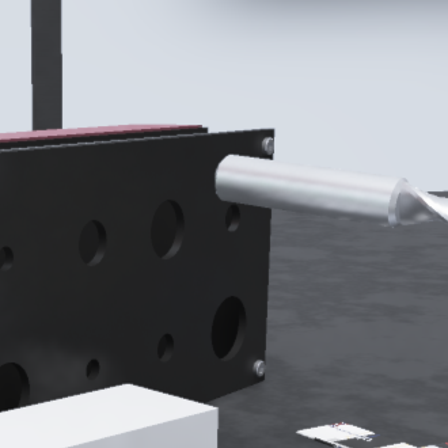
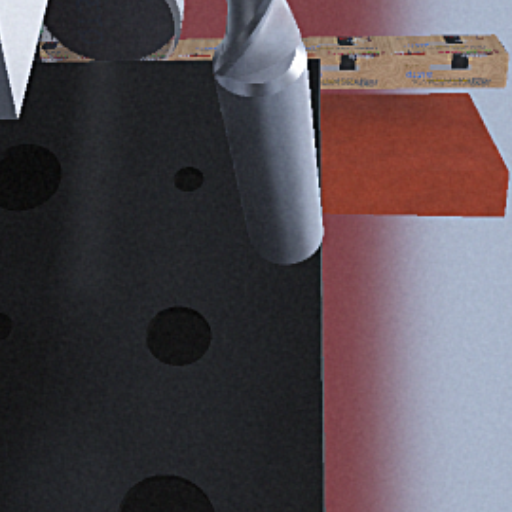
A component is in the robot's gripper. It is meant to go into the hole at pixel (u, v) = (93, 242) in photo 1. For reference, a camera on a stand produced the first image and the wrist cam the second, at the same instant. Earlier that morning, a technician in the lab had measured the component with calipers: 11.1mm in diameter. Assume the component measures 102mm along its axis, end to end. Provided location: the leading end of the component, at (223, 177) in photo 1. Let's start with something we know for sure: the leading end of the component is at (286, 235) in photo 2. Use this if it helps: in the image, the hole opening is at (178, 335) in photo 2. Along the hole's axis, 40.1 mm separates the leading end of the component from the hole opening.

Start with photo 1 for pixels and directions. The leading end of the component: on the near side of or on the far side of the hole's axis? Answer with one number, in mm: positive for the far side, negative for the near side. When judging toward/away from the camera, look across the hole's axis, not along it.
-1.7

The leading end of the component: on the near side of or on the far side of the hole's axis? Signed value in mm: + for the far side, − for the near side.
-1.7

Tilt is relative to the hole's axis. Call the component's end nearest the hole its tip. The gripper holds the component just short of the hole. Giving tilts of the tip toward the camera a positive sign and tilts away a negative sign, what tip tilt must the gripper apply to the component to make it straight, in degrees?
-3°

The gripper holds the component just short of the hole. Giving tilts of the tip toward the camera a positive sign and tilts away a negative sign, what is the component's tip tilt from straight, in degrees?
+3°

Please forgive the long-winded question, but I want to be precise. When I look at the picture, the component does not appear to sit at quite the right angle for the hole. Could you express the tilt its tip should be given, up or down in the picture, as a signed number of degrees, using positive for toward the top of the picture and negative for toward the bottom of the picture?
-5°

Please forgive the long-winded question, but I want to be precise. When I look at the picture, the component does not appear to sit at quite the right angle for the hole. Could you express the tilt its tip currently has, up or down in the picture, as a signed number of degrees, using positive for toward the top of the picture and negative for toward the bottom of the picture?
+5°
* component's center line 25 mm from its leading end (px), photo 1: (317, 191)
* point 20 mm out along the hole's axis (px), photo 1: (153, 248)
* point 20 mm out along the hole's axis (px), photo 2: (170, 286)
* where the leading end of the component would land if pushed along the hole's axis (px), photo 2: (282, 344)
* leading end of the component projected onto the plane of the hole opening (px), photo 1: (95, 171)
